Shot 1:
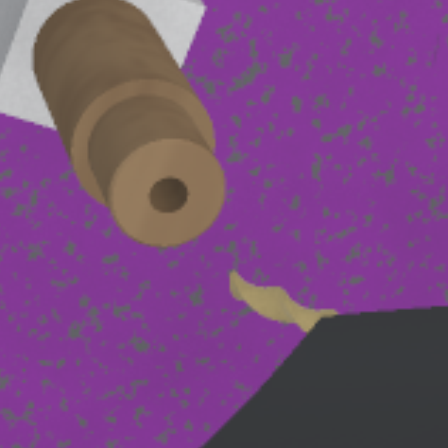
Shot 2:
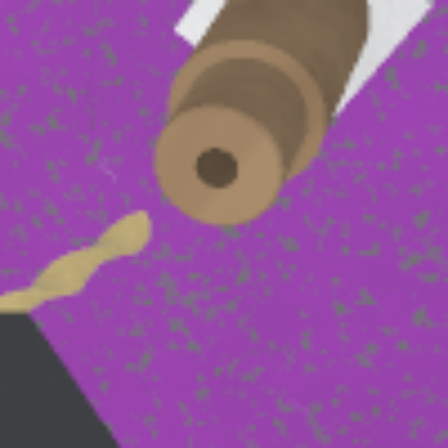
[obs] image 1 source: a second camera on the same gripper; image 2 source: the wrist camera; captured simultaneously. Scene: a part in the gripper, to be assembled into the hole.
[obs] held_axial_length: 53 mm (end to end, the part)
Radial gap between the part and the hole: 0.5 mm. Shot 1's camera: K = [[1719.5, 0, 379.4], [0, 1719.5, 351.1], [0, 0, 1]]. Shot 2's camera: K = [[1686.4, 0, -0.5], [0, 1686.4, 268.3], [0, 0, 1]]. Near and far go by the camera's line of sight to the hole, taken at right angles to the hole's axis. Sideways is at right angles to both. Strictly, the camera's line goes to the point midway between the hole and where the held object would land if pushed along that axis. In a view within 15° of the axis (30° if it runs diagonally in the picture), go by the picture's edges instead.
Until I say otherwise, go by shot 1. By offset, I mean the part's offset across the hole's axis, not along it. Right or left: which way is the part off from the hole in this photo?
It's off to the right.
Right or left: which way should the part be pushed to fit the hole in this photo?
It should be pushed to the left.
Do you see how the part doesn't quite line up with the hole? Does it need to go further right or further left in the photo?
It needs to go further left.
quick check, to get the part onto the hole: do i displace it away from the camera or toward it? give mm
toward the camera, 3.2 mm
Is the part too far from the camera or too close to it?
Too far from the camera, by 3.2 mm.
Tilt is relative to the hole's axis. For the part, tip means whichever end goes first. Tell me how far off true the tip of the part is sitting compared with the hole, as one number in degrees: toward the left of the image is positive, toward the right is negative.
24°
